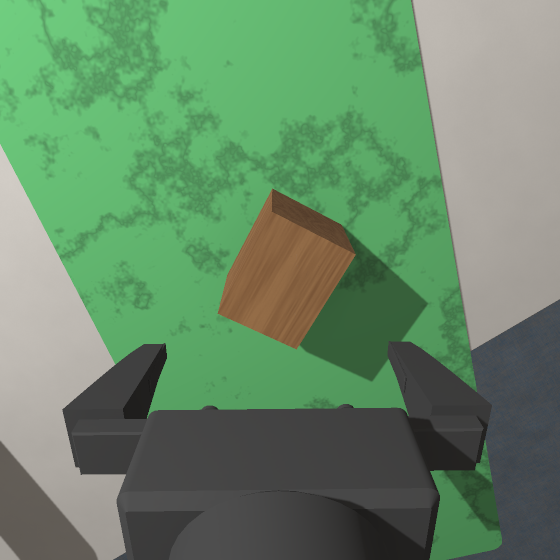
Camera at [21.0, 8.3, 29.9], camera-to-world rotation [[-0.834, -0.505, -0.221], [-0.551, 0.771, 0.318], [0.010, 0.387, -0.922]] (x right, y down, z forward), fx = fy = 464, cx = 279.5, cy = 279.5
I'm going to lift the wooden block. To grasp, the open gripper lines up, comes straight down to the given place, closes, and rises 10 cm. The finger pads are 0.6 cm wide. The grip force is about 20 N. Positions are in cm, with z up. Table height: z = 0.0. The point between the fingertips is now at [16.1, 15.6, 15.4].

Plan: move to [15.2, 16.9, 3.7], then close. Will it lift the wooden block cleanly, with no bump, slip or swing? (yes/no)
yes

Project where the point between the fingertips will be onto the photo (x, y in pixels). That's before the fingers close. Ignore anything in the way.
[276, 269]
